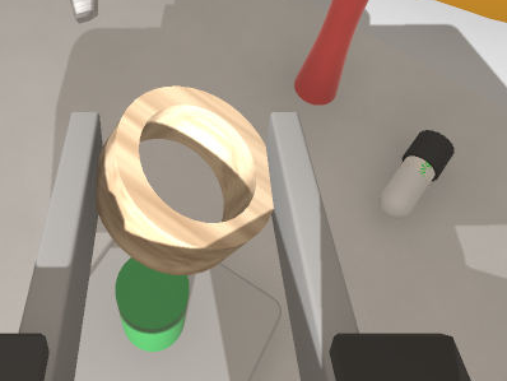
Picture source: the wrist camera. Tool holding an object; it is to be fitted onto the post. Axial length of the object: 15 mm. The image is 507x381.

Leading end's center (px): [170, 191]
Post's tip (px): [152, 287]
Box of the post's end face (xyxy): [115, 250, 189, 328]
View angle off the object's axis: 35°
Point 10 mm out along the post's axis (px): [151, 277]
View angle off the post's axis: 14°

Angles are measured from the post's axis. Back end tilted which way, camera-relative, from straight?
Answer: Away from the camera.

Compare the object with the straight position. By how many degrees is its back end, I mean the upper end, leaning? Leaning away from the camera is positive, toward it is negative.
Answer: +4°

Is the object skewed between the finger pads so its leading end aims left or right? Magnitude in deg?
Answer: Left, 24°

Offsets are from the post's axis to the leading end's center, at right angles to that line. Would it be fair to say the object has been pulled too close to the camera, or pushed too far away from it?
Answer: pushed

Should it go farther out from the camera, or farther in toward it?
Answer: Farther in toward the camera, 10.4 mm.
